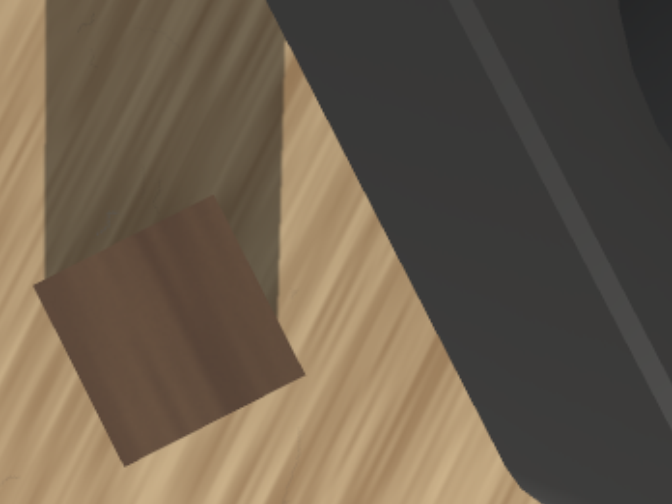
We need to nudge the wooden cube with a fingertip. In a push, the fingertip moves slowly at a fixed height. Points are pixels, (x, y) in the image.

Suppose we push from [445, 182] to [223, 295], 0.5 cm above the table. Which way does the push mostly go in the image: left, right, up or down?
left

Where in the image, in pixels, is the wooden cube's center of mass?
[164, 329]

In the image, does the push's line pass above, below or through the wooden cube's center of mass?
Through it

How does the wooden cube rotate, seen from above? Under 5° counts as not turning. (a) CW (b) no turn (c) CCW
b
